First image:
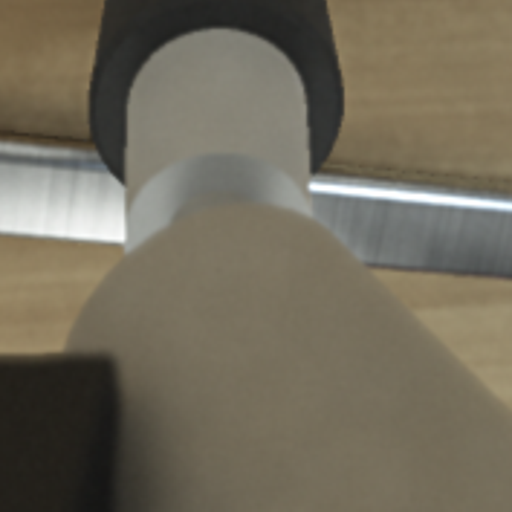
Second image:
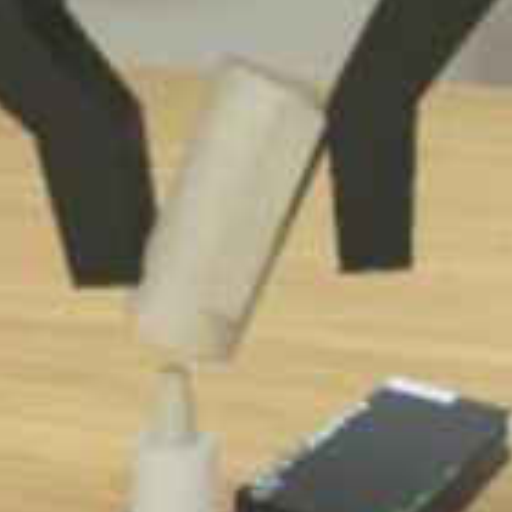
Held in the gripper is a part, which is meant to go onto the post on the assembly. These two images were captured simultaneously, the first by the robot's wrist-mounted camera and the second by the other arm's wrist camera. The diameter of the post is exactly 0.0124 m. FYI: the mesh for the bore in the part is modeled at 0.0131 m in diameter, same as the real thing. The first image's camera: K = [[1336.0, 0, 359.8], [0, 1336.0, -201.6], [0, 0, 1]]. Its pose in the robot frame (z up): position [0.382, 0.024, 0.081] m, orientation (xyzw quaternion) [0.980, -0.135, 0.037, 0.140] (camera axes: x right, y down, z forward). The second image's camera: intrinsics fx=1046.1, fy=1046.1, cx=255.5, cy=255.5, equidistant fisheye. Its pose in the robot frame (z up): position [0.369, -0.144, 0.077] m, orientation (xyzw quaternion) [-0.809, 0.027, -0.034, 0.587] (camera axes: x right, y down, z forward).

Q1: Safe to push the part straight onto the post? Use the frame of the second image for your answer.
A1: No. Tilt the part's rear end 21.4° left, pivoting on its leading end. Move the part 1 mm left and 3 mm to the near side. Then guide it straight on.

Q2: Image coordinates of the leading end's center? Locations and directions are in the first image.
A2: (217, 359)

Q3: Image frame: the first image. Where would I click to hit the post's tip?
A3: (220, 351)

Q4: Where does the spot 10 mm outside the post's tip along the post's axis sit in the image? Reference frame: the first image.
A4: (223, 499)

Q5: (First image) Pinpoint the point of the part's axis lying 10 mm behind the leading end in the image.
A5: (303, 483)

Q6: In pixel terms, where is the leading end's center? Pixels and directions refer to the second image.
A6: (178, 332)

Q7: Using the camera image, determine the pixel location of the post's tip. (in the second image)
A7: (174, 369)

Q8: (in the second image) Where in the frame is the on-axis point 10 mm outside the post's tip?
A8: (173, 297)

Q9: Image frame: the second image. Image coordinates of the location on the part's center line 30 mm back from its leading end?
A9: (267, 120)

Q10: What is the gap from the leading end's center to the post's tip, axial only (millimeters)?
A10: 4 mm

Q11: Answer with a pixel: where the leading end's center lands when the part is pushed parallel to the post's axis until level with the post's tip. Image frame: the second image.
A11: (178, 361)

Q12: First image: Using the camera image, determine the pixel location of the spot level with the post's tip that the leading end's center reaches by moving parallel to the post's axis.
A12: (217, 305)

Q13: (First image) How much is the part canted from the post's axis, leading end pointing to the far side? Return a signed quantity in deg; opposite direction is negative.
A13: 6.0

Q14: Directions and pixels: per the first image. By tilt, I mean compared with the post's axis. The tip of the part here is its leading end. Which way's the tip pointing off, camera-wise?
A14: Away from the camera.
